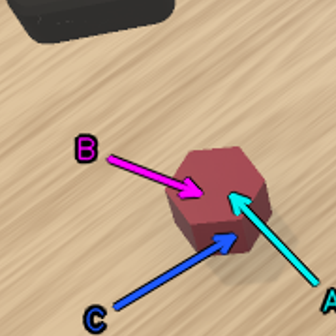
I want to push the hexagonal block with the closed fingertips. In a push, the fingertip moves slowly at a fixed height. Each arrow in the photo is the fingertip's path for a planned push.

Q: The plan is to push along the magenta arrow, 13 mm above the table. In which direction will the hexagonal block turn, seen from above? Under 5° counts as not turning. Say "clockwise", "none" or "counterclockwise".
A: none
